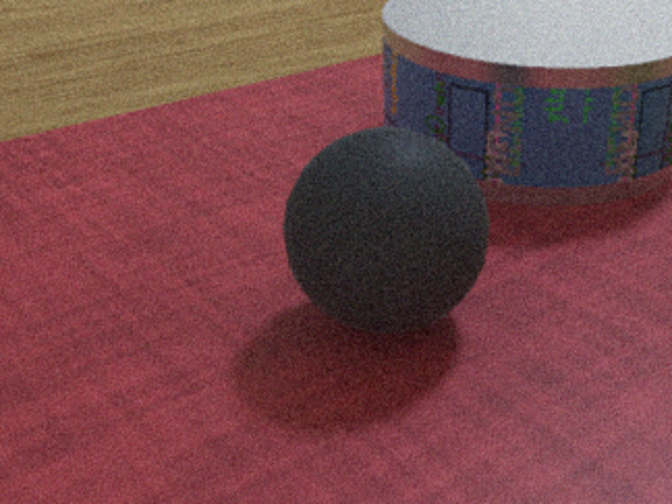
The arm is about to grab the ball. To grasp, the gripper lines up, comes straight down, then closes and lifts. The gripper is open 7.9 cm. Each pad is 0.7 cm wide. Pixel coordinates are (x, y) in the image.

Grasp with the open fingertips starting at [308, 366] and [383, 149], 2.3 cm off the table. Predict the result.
It's held firmly, and lifts cleanly.
